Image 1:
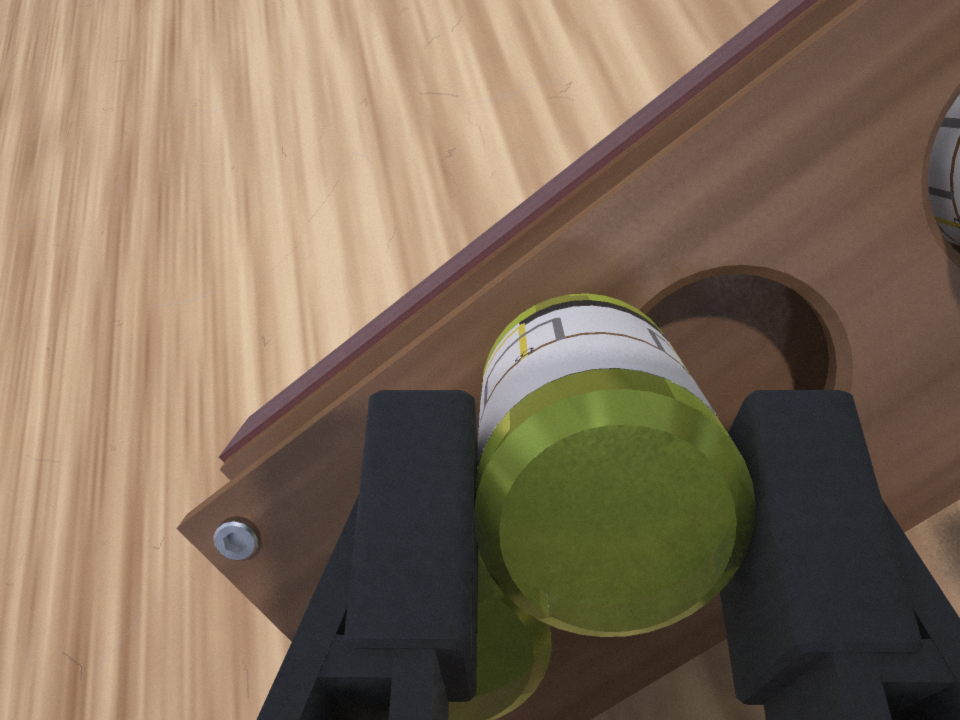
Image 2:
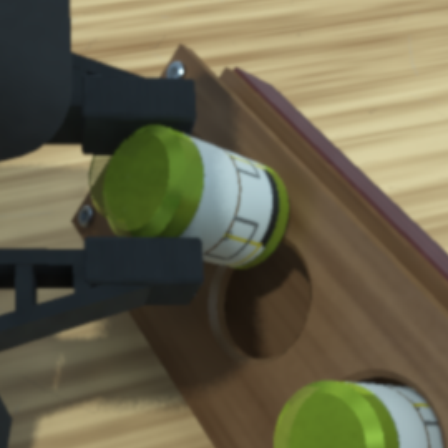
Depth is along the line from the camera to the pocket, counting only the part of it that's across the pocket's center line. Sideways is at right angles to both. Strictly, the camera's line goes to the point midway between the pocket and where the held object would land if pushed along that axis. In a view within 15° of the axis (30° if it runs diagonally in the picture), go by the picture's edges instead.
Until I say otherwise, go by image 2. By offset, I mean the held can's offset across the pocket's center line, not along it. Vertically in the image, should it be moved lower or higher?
Lower
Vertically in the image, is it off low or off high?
High
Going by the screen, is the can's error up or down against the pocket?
The error is up on the screen.
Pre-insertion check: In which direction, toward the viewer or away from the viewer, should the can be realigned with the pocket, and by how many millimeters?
Toward the viewer, 6.6 mm
